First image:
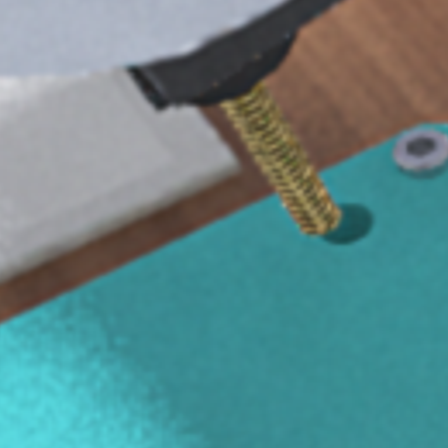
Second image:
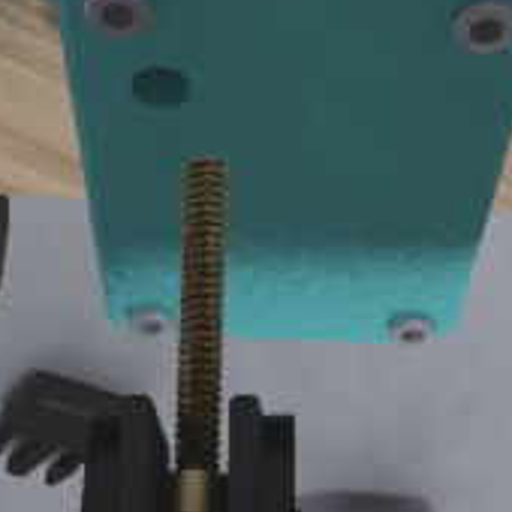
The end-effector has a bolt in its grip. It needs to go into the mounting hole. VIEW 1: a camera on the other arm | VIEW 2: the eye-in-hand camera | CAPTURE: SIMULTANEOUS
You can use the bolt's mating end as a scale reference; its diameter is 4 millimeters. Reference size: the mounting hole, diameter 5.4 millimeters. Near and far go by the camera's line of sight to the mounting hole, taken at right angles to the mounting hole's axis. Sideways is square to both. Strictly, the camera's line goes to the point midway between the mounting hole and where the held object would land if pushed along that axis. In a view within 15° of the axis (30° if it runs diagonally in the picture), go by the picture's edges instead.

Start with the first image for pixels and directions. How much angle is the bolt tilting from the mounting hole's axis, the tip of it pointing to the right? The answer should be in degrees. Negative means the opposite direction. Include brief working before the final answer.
Tip at (319, 220)
10 mm back along its center line: (275, 148)
If it were straight, that would be at (290, 139)
The difference has a component of 16.4 px to the left
At about 12.0 px/mm, that's 16.4 / 12.0 = 1.4 mm
Its back end leans asin(1.4 / 10) = 8° that way, so its tip points to the right
Answer: 8

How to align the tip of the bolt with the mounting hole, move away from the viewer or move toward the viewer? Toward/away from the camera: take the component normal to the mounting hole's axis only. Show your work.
The first image: tip at (319, 220), mounting hole at (345, 223)
The second image: tip at (206, 165), mounting hole at (161, 88)
Let g be the gap along the axis, d the offset away from the first image's camera, and s the offset to the right in the first image
s ≈ -2.1 mm
In the first image it looks 0.9 mm out along the axis: 0.72 g + 0.7 d + 0.01 s = 0.9
In the second image it looks 4.5 mm across the axis (right is positive): -0.99 d + 0.14 s = 4.5
Solving: g = 6.0 mm, d = -4.8 mm
Answer: Away

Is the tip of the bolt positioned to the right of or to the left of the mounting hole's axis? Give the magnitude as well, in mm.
Left, 2.1 mm

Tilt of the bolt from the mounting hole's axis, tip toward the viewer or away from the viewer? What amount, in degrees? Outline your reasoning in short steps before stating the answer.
If it were straight, the bolt would be seen about 46° from end-on
It's seen about 44° from end-on
Its back end leans 46 - 44 = 2° toward the viewer, so its tip points away from the viewer
Answer: Away, 2 deg
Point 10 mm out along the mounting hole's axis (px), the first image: (318, 146)
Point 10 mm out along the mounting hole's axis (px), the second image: (154, 178)
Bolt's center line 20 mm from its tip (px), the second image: (199, 373)
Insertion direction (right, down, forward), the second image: [0.01, -0.90, 0.44]
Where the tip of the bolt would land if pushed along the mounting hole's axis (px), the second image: (208, 113)
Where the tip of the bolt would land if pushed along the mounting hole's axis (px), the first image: (336, 264)

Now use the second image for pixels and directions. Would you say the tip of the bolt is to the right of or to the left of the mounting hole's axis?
Right

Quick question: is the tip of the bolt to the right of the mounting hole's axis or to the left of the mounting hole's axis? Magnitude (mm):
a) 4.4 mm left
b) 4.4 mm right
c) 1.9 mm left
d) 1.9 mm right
b
